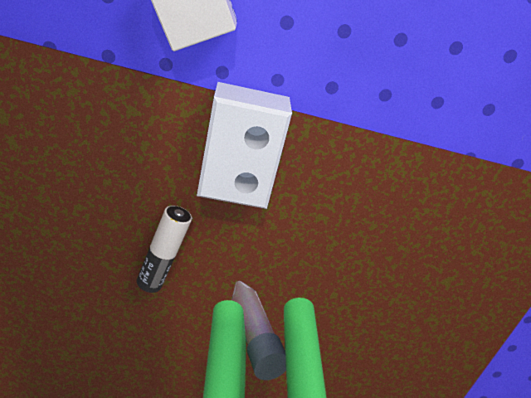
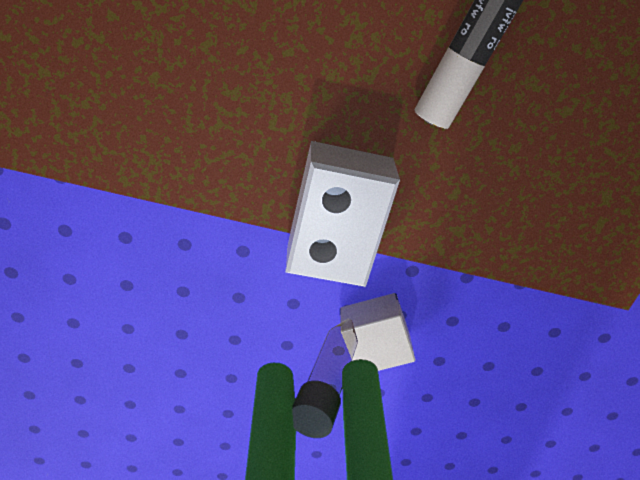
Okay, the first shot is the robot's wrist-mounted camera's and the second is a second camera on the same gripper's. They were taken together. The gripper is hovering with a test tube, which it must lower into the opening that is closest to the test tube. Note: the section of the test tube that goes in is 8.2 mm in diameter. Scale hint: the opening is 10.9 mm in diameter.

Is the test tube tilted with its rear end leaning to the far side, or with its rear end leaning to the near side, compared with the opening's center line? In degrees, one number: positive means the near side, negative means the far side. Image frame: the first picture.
1
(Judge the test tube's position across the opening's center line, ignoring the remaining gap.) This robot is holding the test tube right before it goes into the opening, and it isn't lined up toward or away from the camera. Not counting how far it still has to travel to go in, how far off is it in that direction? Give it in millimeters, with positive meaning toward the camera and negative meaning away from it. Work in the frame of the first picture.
+1 mm
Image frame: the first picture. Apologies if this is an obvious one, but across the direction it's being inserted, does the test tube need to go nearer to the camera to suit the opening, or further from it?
further
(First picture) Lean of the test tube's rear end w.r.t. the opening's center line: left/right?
Right
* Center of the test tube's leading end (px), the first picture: (238, 283)
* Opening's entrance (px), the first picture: (246, 183)
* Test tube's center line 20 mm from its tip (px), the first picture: (255, 326)
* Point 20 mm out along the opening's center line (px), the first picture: (245, 206)
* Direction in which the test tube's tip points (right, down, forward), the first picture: [-0.30, -0.48, 0.82]
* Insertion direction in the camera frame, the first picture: [-0.01, -0.51, 0.86]
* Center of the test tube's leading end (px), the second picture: (349, 321)
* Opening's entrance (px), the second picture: (336, 200)
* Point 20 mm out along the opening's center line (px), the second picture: (338, 226)
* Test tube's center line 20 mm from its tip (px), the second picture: (329, 373)
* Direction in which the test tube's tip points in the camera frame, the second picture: [0.28, -0.49, 0.83]
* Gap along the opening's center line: 70 mm
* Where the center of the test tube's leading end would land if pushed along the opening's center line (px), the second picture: (338, 202)
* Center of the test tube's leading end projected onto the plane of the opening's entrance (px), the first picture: (244, 181)
